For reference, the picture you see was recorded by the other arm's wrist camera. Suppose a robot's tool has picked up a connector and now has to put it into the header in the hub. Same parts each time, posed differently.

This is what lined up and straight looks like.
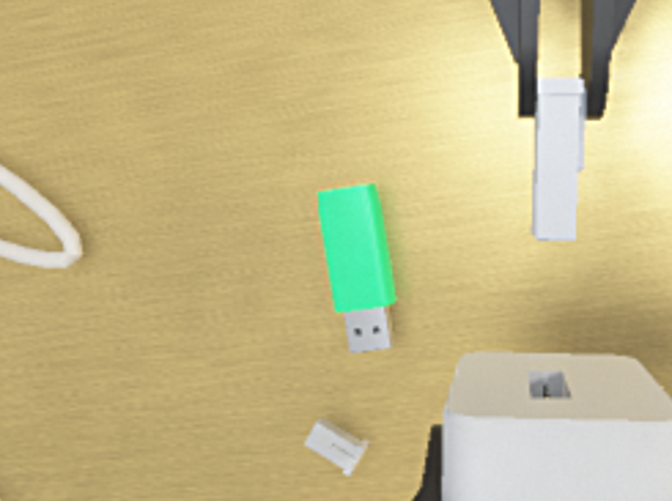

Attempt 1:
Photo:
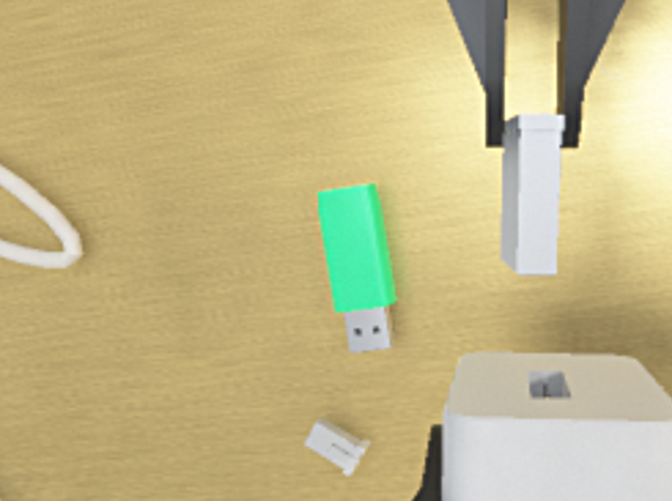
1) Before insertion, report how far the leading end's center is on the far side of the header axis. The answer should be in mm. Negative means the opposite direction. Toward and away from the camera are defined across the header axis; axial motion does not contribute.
+0.3
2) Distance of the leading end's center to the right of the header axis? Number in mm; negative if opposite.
-3.7
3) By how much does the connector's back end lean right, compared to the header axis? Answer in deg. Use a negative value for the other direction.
0
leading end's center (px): (526, 267)
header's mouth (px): (547, 383)

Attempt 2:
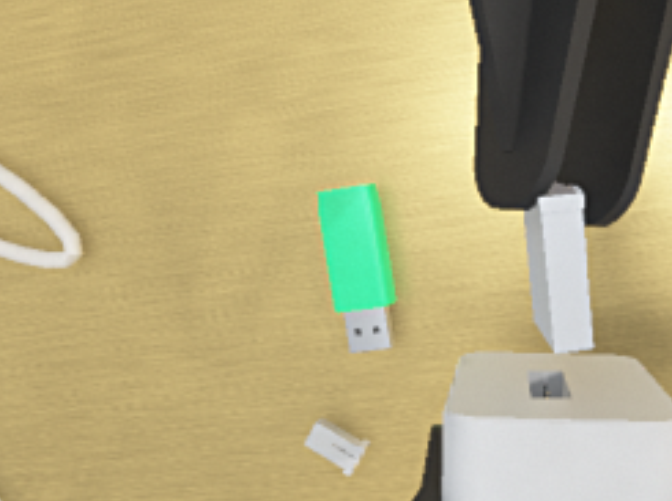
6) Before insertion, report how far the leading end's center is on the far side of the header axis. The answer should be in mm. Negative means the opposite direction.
+0.6
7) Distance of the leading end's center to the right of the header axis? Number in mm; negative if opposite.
+1.9
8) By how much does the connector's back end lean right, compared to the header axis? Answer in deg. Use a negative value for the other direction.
-7
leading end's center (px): (561, 335)
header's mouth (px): (547, 383)

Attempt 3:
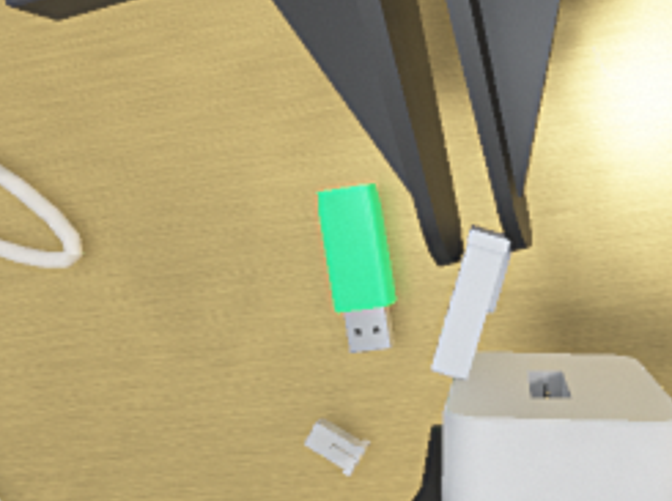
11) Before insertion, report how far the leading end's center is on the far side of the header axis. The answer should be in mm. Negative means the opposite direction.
+8.9
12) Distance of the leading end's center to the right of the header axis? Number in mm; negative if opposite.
-15.1
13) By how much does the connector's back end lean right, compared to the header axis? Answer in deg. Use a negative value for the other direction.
+15
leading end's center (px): (450, 363)
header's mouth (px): (547, 383)

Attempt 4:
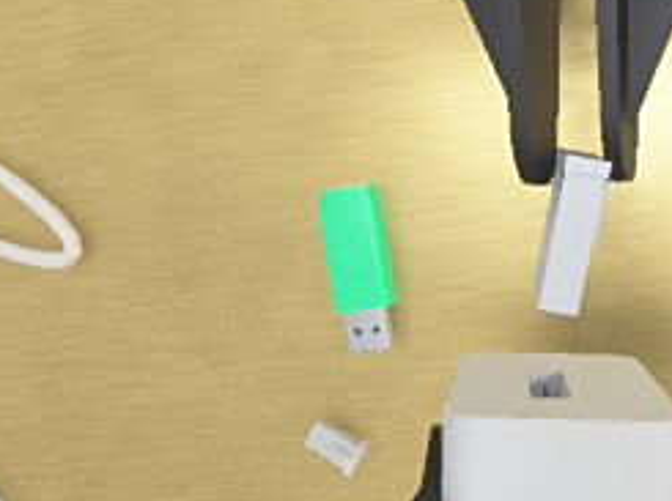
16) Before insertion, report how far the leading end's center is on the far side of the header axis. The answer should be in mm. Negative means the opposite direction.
+1.6
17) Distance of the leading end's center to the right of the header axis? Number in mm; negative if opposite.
+0.5
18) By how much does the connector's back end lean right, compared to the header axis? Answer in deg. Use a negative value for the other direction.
+10
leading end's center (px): (553, 298)
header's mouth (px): (547, 383)
